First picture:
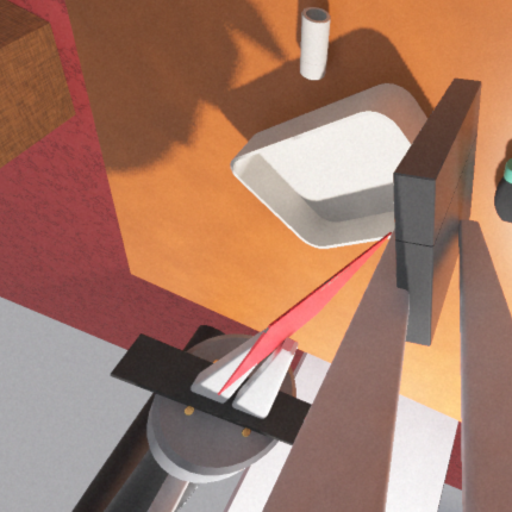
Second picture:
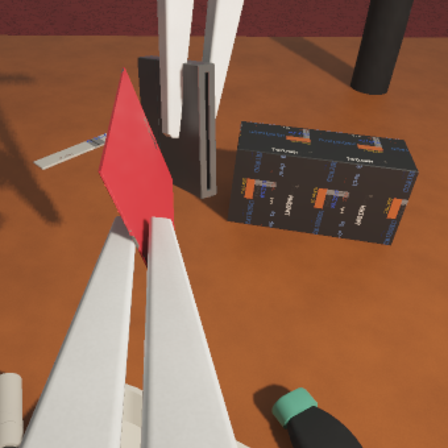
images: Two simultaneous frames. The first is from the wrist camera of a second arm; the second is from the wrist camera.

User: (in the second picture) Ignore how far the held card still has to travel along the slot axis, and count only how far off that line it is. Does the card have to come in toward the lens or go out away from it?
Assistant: out
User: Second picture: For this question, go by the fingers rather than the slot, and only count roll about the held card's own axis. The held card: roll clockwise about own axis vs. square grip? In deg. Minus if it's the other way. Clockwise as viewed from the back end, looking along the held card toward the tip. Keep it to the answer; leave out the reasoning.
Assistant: -25
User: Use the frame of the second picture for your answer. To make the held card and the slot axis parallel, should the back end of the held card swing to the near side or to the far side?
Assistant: Far side
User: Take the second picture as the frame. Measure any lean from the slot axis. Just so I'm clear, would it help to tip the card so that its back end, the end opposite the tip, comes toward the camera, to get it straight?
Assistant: No
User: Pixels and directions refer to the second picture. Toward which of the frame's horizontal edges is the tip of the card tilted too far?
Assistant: Toward the top edge
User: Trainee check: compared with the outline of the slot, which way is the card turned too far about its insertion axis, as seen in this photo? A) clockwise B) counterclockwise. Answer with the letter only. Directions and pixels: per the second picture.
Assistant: B
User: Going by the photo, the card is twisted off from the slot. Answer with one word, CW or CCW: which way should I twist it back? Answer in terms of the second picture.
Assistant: CW
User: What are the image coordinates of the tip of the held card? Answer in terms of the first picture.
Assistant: (339, 272)
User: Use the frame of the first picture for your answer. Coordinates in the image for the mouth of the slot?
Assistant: (440, 267)
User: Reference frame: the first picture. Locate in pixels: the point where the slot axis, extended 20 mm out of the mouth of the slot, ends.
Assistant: (438, 309)
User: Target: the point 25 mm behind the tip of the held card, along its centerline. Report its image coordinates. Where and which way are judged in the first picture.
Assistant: (315, 300)
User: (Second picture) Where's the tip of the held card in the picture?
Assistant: (148, 126)
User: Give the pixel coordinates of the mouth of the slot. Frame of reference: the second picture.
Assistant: (208, 133)
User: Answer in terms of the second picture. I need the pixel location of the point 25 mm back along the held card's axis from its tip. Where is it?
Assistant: (147, 153)
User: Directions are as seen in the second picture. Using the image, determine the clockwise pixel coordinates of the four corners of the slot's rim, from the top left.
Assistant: (205, 74), (208, 74), (210, 188), (207, 189)
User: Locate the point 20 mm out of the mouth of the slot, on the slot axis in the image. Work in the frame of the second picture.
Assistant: (236, 142)
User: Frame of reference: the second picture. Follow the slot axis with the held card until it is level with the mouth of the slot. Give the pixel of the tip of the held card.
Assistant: (147, 126)
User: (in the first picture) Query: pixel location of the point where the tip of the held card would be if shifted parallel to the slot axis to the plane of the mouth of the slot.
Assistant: (339, 269)
